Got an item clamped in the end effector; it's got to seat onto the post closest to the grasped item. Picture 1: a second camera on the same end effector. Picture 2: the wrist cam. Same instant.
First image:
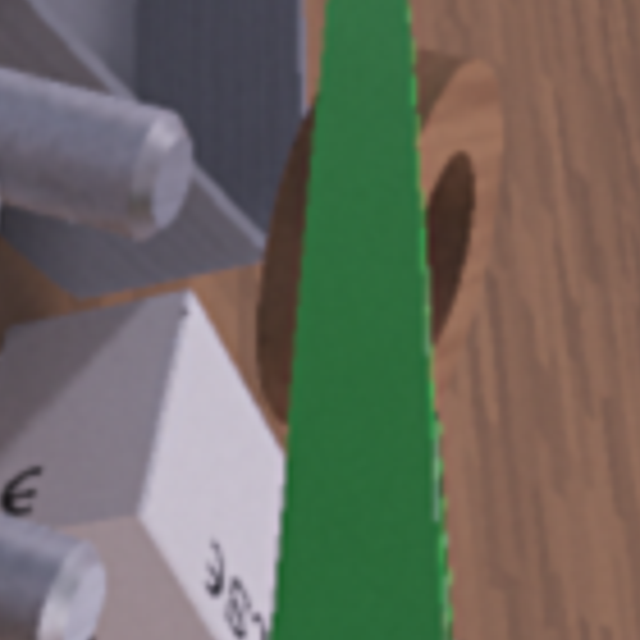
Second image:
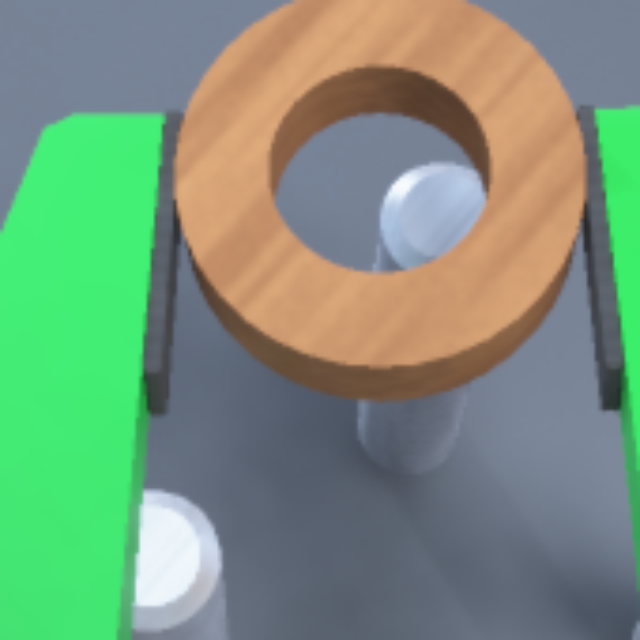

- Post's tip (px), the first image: (173, 180)
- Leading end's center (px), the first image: (331, 230)
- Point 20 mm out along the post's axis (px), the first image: (481, 262)
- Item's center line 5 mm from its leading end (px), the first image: (413, 249)
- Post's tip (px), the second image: (445, 216)
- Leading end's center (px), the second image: (380, 211)
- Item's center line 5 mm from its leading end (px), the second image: (379, 178)
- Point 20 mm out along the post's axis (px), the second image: (469, 86)
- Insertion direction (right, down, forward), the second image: [-0.01, 0.47, 0.88]
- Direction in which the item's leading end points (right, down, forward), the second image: [0.03, 0.47, 0.88]
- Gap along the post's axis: 12.4 mm
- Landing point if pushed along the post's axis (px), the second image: (372, 283)
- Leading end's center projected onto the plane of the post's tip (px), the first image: (136, 178)

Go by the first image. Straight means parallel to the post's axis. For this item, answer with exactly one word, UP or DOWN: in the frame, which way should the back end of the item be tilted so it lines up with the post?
DOWN

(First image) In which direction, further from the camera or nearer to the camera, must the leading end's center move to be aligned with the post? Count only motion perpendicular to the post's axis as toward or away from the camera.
Further

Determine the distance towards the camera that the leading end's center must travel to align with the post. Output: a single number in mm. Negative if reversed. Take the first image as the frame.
-6.5
